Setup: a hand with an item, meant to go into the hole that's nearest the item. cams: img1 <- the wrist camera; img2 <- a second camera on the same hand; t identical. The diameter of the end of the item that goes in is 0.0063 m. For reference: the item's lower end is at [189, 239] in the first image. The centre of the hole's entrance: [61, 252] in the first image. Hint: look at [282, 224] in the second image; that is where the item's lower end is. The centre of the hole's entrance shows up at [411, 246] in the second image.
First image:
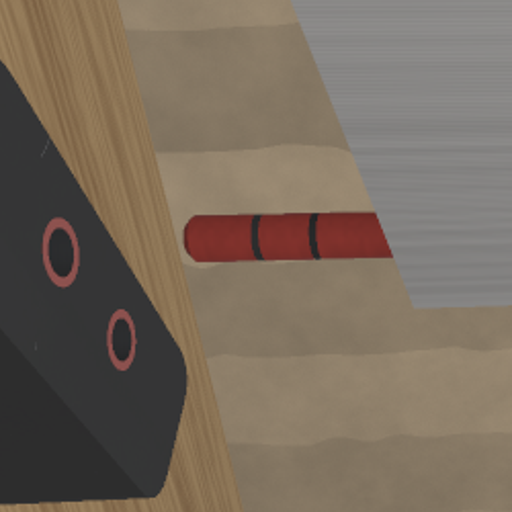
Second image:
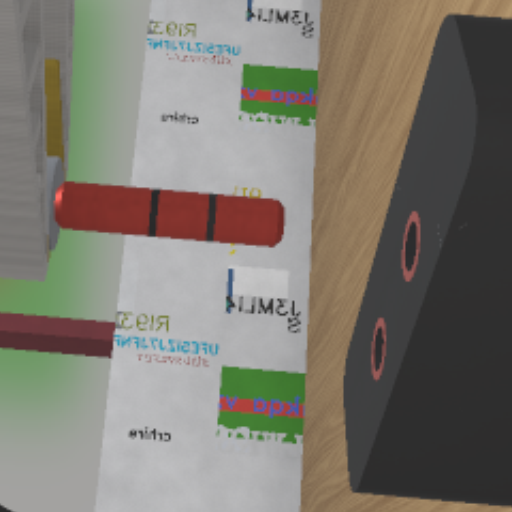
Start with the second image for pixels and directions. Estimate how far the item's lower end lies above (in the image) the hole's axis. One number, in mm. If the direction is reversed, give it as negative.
1
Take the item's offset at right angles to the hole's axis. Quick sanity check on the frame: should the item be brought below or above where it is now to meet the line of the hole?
Below
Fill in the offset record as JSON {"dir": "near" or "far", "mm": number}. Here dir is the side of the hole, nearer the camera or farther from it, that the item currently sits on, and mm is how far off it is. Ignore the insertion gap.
{"dir": "near", "mm": 1}
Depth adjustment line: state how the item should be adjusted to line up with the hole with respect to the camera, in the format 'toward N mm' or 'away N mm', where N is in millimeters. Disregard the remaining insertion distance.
away 1 mm
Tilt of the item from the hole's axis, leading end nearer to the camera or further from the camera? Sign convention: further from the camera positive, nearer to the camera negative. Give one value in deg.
0.0
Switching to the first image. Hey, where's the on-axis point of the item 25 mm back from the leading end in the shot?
[378, 234]
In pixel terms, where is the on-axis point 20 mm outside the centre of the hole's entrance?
[213, 248]
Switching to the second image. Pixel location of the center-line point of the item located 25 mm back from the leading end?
[94, 207]
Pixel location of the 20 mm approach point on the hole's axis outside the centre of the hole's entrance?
[261, 233]
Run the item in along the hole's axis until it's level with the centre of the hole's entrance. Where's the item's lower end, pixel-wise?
[414, 235]
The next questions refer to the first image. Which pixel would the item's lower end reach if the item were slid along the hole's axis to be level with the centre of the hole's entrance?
[54, 242]
